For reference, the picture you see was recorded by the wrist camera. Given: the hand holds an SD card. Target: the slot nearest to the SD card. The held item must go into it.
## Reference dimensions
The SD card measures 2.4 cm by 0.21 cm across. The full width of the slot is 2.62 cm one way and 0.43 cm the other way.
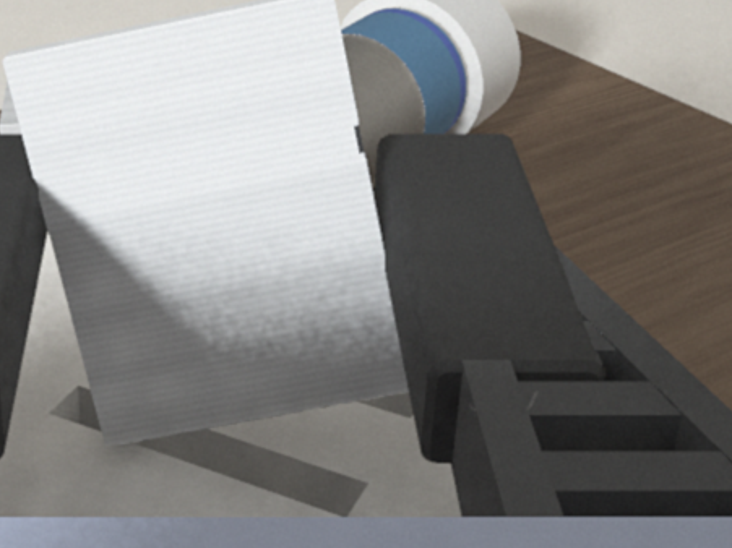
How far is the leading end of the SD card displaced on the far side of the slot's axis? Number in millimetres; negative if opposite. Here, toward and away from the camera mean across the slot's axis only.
0.6
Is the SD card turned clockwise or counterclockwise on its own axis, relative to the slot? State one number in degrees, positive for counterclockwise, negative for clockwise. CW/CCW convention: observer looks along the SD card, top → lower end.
28
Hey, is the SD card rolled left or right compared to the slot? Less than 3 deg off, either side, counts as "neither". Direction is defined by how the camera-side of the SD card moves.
Right
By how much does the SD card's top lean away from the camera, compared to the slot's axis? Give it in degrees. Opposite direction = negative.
8
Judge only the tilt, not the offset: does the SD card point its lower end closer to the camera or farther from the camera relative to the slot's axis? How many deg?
8 deg closer
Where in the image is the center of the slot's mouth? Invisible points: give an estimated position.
(202, 447)
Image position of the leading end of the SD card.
(257, 414)
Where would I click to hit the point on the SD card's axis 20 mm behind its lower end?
(202, 176)
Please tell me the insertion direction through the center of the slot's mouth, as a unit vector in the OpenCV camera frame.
[0.01, 0.92, 0.40]
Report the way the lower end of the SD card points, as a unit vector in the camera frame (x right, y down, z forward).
[0.21, 0.94, 0.26]
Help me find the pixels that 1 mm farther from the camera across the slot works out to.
8.3
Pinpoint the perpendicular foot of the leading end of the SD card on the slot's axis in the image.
(201, 419)
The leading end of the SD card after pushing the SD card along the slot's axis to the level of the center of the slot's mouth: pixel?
(257, 442)
